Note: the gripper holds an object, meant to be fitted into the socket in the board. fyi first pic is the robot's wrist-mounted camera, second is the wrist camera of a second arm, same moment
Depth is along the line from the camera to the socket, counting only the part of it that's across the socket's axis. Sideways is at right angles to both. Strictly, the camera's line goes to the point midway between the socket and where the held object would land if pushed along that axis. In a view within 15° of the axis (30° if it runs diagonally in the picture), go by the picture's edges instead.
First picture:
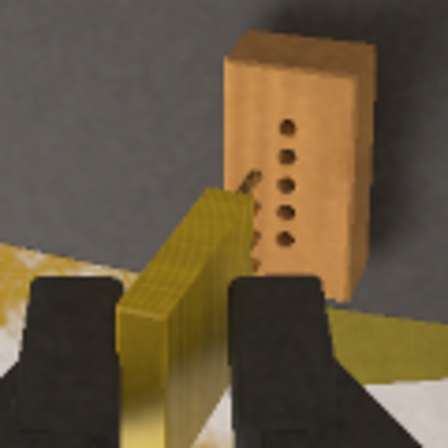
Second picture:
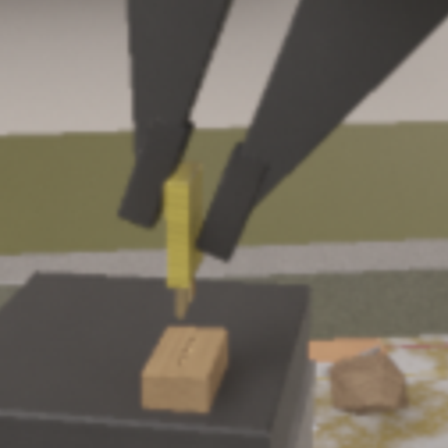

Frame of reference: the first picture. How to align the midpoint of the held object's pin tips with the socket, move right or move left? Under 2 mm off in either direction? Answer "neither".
neither
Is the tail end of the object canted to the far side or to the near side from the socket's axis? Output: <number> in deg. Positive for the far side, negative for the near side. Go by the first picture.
0
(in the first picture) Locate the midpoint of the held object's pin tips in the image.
[254, 234]
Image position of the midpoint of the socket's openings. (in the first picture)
[286, 185]
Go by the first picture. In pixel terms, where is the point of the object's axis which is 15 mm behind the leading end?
[202, 311]
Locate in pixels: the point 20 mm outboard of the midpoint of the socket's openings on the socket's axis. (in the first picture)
[223, 281]
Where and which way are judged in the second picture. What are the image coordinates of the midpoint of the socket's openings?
[186, 350]
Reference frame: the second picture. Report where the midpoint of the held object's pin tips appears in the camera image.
[186, 306]
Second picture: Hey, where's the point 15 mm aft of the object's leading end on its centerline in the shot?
[185, 239]
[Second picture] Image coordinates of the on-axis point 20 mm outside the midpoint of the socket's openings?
[186, 264]
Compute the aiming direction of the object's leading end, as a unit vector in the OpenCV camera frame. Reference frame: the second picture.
[0.02, 0.91, 0.42]
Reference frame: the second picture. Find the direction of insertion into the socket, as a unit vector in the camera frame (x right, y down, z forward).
[0.02, 0.91, 0.42]
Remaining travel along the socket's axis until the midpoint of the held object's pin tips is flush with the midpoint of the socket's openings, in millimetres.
10.5 mm
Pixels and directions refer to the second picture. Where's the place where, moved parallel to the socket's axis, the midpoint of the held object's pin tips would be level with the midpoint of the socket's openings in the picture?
[186, 350]
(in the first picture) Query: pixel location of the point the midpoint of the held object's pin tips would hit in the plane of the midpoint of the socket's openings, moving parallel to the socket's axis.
[285, 186]
